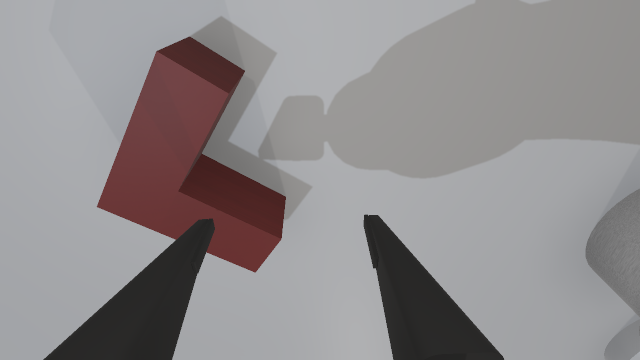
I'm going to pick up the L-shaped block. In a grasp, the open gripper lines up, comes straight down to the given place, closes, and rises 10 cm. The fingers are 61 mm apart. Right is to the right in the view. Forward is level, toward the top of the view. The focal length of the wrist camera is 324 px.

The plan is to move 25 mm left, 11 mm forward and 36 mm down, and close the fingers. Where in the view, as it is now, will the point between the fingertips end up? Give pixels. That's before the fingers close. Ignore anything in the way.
(240, 157)

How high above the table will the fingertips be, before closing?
8 mm

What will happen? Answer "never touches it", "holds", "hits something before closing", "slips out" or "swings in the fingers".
hits something before closing

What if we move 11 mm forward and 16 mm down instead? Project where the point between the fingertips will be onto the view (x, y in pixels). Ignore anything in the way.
(289, 179)

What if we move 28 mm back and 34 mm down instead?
(295, 223)

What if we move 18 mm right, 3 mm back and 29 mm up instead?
(339, 282)

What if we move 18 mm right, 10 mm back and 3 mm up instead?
(333, 244)

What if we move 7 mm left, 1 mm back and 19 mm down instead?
(276, 197)

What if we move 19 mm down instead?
(291, 195)

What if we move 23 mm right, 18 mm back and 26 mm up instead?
(351, 301)
